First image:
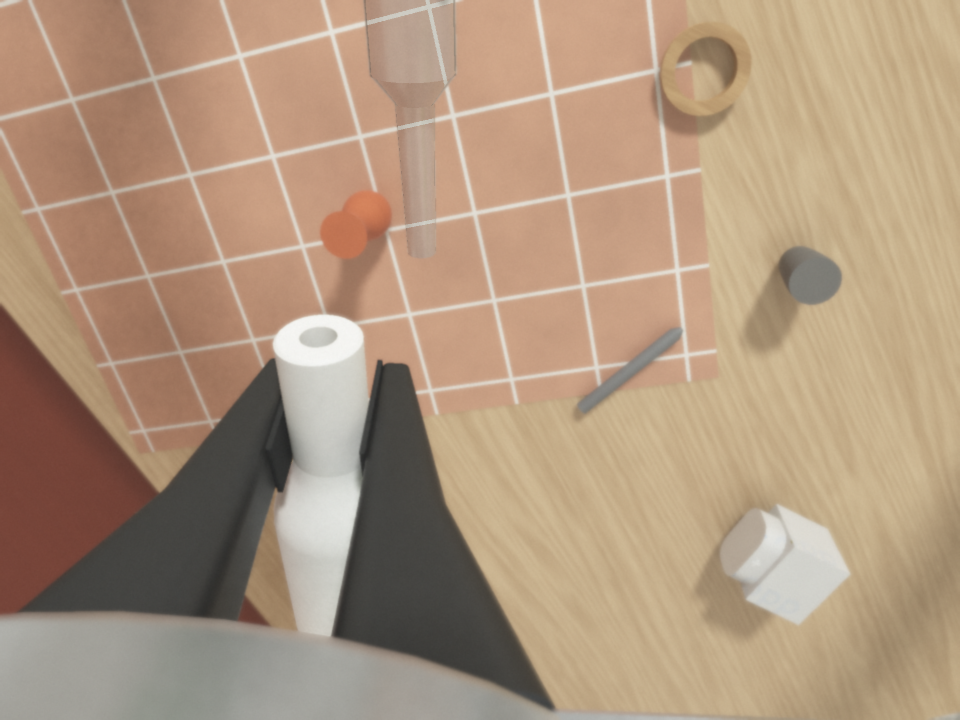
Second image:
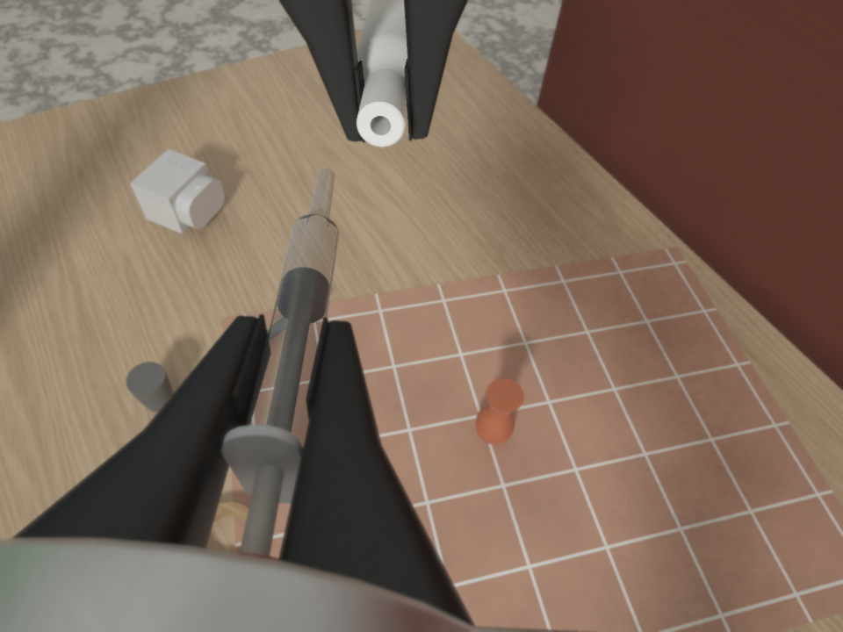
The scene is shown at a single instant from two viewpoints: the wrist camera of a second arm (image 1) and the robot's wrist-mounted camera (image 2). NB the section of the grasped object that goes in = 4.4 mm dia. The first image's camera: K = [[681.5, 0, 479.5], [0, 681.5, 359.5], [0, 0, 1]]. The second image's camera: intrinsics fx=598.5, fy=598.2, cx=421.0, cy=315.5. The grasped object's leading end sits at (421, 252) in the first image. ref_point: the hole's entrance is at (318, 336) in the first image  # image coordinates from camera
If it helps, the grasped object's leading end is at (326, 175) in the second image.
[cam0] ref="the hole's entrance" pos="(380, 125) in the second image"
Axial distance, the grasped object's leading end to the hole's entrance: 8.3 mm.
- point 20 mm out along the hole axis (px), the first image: (297, 178)
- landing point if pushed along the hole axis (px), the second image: (331, 156)
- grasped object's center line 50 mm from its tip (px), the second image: (294, 343)

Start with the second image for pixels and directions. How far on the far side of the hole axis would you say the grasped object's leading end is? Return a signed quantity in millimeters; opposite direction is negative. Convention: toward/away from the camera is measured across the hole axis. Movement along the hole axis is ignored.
11

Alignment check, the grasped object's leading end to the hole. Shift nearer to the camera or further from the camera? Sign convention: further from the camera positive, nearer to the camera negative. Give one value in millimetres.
-11
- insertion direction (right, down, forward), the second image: [0.03, -0.70, 0.72]

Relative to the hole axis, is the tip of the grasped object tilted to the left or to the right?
left

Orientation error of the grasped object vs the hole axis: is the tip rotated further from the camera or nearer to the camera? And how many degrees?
nearer, 1 deg
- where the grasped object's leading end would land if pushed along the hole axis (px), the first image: (423, 309)

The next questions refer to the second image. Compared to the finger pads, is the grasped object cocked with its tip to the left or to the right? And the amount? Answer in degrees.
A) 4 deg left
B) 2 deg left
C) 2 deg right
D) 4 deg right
B
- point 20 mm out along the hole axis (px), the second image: (372, 172)

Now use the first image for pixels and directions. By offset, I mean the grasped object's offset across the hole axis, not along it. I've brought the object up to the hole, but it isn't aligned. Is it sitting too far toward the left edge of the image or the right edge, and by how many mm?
The right edge, 13 mm

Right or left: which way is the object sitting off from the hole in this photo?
right
